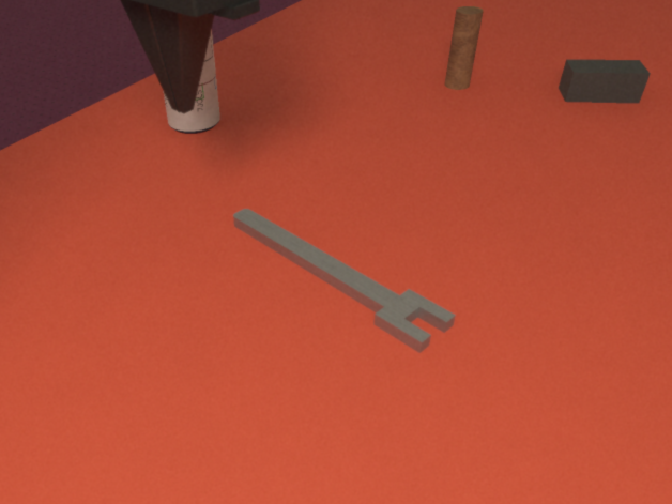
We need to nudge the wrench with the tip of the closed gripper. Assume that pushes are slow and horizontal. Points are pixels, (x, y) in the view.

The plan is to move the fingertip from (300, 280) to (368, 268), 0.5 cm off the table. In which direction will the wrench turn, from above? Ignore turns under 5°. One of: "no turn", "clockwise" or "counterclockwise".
no turn

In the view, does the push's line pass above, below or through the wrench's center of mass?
Through it

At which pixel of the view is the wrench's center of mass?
(335, 273)

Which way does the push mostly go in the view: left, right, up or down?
right
